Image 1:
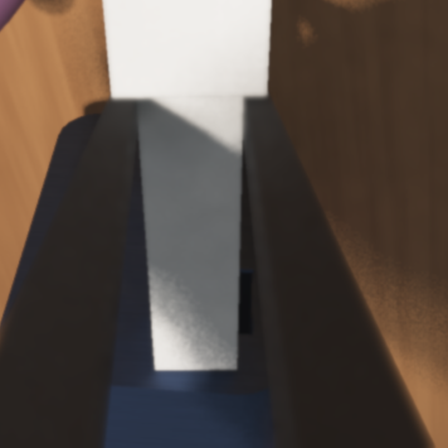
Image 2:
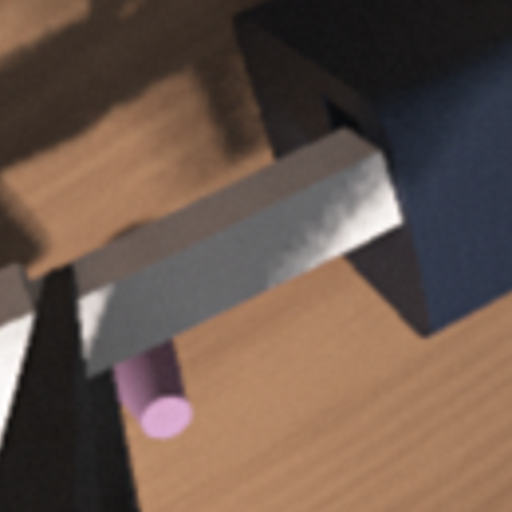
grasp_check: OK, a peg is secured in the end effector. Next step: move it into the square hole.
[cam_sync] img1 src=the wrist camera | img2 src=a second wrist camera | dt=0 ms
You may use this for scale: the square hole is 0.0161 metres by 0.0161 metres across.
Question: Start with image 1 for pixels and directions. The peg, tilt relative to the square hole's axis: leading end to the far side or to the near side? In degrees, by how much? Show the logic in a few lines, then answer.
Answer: Leading end at x=195, y=335
50 mm back along its center line: x=191, y=150
If it were straight, that would be at x=198, y=148
The difference has a component of 1.6 px to the near side
At about 3.95 px/mm, that's 1.6 / 3.95 = 0.4 mm
Its back end leans asin(0.4 / 50) = 0° that way
Final answer: 0 deg

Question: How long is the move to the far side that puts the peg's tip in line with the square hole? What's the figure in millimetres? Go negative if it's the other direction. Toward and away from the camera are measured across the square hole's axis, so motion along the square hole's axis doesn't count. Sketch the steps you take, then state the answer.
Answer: Image 1: leading end at x=195, y=335, square hole at x=213, y=298
Image 2: leading end at x=372, y=173, square hole at x=348, y=142
Let g be the gap along the axis, d the offset away from image 1's camera, and s the offset to the right in image 1
s ≈ -3.5 mm
In image 1 it looks -7.3 mm out along the axis: 0.63 g + 0.78 d + 0.01 s = -7.3
In image 2 it looks -1.7 mm out along the axis: 0.95 g + 0.27 d - 0.14 s = -1.7
Solving: g = 0.4 mm, d = -9.7 mm
Final answer: 9.7

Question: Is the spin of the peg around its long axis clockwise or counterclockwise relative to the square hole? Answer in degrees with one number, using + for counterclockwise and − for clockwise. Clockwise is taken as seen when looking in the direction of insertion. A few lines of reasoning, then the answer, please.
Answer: Across its leading end, its midline runs from x=156, y=335 to x=234, y=334
Matched to the square hole, that would run from x=156, y=333 to x=234, y=337
So it's rolled about 4° counterclockwise
Final answer: 4

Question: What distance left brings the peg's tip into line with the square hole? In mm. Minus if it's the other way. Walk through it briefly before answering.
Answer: Leading end at x=195, y=335, square hole at x=213, y=298
Gap along the axis ≈ 0.4 mm
Pushed straight in, it lands at x=195, y=336
Its miss has a component of 16.9 px left
Scale that way ≈ 4.82 px/mm
Offset = 16.9 / 4.82 = 3.5 mm
Final answer: -3.5

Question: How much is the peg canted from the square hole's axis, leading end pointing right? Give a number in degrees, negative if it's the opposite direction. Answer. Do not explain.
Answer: 1

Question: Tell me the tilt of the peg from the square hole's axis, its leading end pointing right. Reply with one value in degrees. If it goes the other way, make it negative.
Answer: 1
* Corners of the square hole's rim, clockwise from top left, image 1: x=178, y=266, x=252, y=271, x=250, y=332, x=172, y=327
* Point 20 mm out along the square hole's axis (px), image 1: x=215, y=232
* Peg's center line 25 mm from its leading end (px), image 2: x=261, y=229
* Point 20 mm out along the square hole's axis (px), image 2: x=261, y=182
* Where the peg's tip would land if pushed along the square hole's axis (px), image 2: x=373, y=173
